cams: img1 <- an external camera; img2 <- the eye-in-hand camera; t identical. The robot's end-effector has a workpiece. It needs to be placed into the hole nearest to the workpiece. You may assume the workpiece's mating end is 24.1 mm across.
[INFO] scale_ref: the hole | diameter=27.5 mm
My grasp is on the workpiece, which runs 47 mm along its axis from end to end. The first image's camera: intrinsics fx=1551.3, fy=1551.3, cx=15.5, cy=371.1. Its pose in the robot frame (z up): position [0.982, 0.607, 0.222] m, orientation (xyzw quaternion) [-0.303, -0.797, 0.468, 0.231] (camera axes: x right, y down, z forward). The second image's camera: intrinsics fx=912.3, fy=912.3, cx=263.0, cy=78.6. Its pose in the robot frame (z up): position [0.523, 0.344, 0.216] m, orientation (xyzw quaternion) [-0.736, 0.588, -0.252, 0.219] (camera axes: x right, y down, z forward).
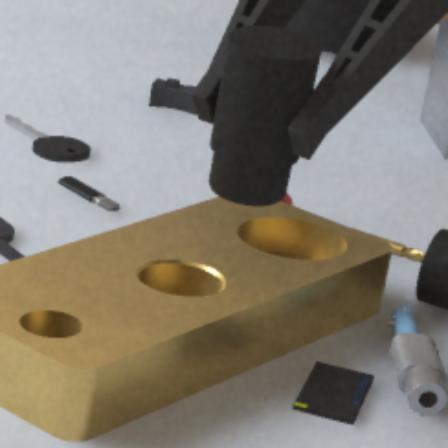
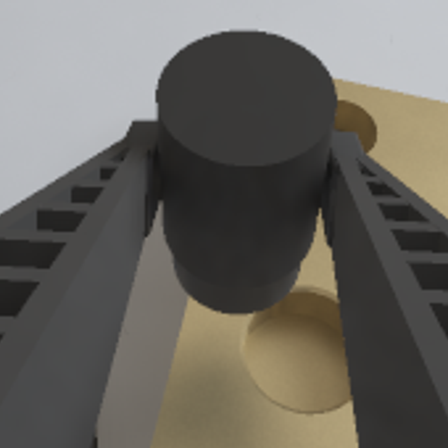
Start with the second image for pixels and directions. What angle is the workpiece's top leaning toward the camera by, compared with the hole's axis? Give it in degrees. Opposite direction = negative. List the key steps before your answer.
If it were straight, the workpiece would be seen about 28° from end-on
It's seen about 31° from end-on
Its top leans 31 - 28 = 3° away from the camera, so its leading end points toward the camera
Answer: -3
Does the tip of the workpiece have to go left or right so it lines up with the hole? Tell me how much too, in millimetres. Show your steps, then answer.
Leading end at [237, 259], hole at [306, 347]
Gap along the axis ≈ 36.1 mm
Pushed straight in, it lands at [222, 336]
Its miss has a component of 84.0 px left
Scale that way ≈ 4.56 px/mm
Offset = 84.0 / 4.56 = 18.4 mm
Answer: 18.4 mm right
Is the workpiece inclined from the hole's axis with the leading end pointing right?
yes
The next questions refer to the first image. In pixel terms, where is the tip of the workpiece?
[246, 189]
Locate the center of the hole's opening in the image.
[181, 277]
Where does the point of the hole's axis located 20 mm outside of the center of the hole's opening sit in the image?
[189, 220]
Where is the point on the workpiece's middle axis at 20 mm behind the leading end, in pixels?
[258, 129]
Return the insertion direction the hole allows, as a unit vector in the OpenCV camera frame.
[-0.08, 0.89, 0.45]
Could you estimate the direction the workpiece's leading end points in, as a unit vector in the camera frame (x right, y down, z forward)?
[-0.10, 0.84, 0.53]
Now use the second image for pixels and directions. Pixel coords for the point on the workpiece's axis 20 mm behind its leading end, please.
[240, 198]
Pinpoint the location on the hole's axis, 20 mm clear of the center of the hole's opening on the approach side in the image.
[321, 308]
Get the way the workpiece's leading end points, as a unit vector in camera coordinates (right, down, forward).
[-0.05, 0.67, 0.74]
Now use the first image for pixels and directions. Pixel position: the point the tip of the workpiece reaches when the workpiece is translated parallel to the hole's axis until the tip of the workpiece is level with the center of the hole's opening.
[229, 296]
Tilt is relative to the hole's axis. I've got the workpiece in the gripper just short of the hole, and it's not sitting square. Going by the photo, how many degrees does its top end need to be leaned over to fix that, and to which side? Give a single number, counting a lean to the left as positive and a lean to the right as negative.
2°
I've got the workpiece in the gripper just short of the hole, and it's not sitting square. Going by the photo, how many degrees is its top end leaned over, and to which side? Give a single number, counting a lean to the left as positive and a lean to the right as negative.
-2°
